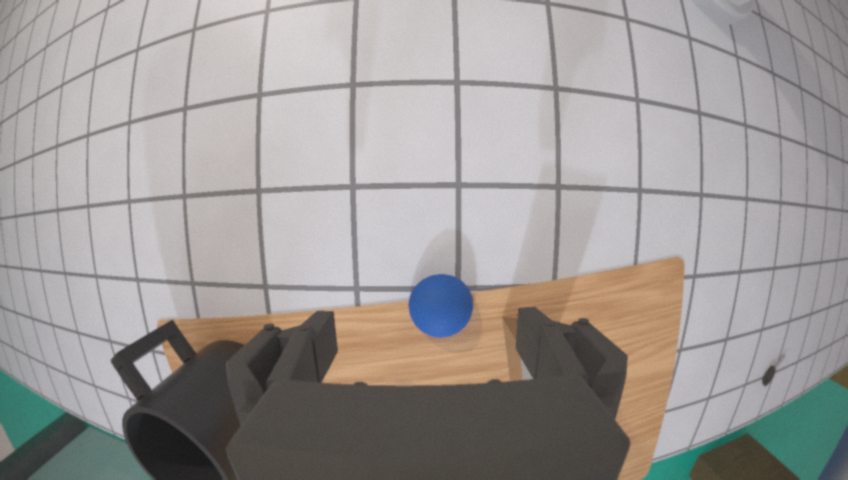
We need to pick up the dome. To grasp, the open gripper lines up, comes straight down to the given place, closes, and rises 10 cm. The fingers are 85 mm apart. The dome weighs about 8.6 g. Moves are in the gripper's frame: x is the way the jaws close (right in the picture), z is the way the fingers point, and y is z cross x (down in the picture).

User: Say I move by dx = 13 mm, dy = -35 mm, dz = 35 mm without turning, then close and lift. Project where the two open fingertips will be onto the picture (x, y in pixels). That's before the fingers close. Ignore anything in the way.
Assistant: [369, 246] and [525, 243]

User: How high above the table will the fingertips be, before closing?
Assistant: 10 mm

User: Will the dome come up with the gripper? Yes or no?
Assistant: No

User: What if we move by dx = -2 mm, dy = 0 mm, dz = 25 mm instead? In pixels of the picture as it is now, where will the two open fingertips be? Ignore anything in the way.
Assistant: [342, 313] and [501, 311]

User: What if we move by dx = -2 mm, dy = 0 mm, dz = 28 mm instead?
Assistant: [345, 311] and [501, 309]

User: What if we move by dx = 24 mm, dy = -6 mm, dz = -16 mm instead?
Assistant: [382, 334] and [578, 325]
